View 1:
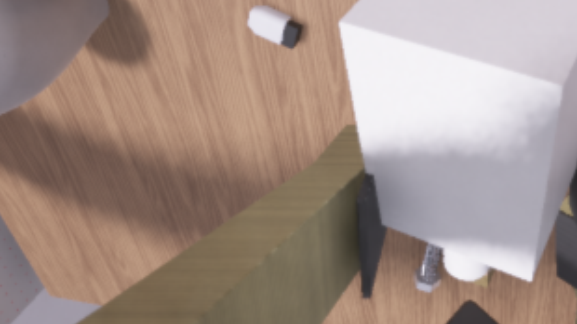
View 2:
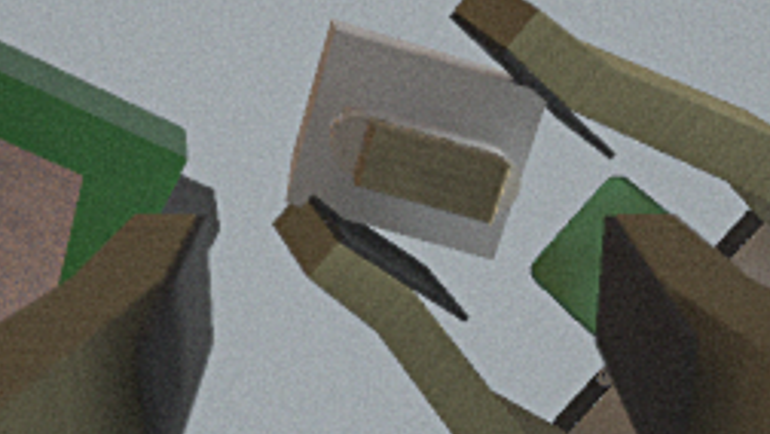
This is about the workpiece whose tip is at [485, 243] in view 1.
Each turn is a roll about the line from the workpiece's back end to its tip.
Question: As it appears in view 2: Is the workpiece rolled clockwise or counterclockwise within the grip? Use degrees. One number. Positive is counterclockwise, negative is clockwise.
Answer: 24
